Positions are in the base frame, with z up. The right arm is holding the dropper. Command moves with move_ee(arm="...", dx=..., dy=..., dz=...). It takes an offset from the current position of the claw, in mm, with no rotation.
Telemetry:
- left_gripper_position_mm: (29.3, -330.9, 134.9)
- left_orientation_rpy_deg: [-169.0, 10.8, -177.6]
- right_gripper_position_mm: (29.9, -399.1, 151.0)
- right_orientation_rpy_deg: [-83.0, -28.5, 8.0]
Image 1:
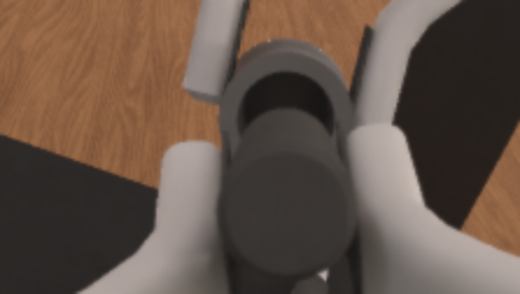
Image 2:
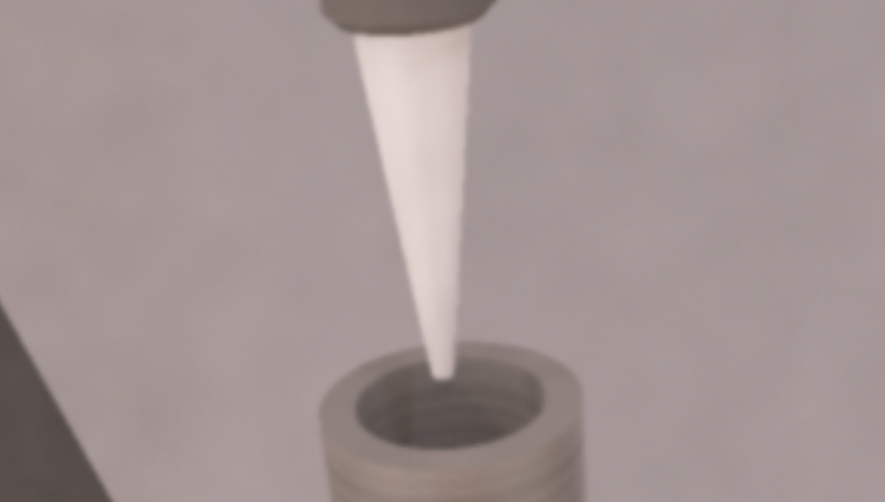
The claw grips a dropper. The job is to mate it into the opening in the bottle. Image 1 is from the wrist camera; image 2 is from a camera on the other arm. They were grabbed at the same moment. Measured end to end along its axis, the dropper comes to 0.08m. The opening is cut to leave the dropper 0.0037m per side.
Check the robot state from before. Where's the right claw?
(29.9, -399.1, 151.0)
